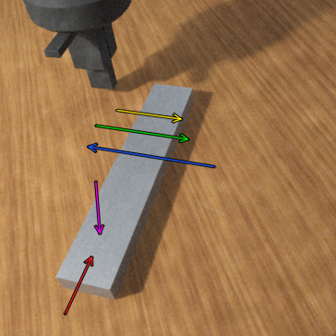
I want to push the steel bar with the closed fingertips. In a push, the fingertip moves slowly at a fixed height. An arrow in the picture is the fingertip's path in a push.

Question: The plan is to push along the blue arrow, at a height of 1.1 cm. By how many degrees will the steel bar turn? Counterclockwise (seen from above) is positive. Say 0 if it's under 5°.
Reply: 41

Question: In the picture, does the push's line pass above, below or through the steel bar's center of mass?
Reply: Above it

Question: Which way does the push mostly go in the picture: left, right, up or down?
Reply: left

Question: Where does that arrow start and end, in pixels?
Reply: From (214, 166) to (88, 146)
